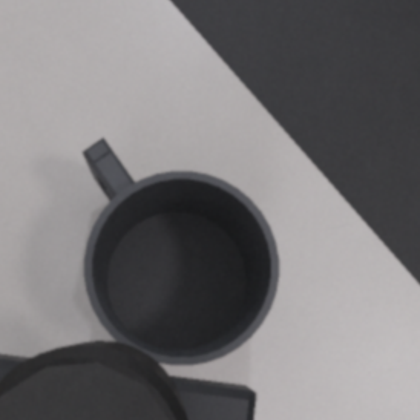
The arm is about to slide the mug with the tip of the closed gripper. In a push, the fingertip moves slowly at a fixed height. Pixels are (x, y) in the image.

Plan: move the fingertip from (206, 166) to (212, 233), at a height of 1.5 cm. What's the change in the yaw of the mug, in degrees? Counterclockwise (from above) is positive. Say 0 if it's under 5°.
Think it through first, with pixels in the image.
In the image, it goes mostly down.
The center of mass is at (171, 266). Projected to the push's height, it's at (170, 270).
The push's line passes right of the center of mass.
Pushing down, right of the center of mass, turns it clockwise.
Answer: -13
